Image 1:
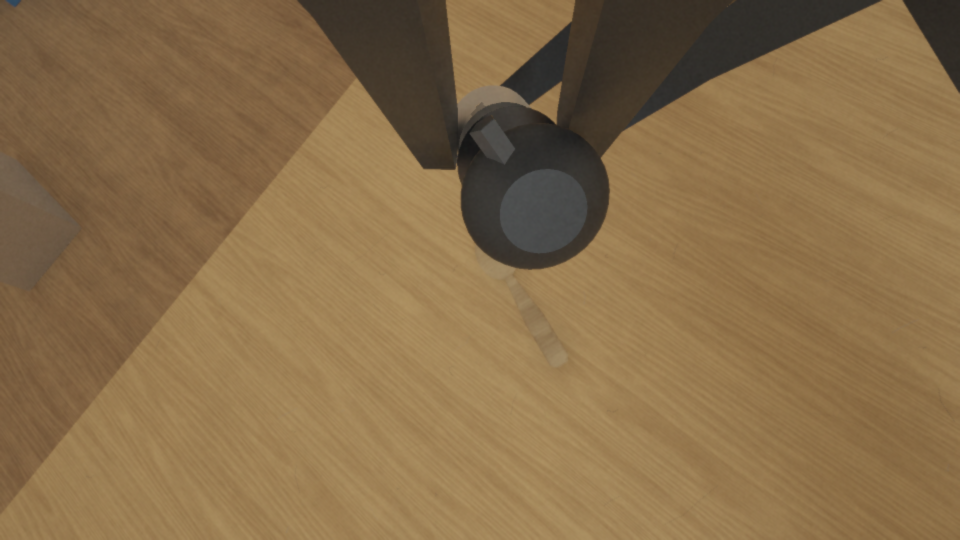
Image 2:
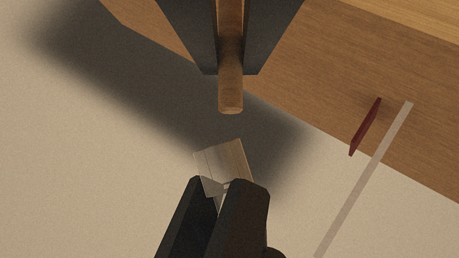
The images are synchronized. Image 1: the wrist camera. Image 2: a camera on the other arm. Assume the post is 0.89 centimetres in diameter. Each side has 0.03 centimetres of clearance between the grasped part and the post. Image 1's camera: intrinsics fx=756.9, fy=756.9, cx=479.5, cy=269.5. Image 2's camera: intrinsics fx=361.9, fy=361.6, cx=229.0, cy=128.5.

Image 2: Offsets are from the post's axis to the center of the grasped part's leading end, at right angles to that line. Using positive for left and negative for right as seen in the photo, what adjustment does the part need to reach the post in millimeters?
-5.0 mm
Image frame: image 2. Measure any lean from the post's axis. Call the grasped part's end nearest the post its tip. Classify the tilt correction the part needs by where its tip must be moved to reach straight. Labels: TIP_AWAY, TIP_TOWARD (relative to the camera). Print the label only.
TIP_AWAY
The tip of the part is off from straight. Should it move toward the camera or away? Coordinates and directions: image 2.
away
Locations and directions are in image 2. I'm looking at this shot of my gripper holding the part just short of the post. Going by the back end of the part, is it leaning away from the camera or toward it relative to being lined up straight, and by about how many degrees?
Away from the camera, 4°
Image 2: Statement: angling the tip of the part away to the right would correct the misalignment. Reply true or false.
true
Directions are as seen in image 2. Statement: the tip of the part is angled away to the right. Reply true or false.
false
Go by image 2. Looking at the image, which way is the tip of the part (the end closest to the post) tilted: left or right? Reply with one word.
left
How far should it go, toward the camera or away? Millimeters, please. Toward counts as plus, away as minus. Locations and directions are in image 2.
-3.5 mm
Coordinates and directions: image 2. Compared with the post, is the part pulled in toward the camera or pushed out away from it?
Pulled in
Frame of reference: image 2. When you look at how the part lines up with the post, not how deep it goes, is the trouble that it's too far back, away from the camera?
No
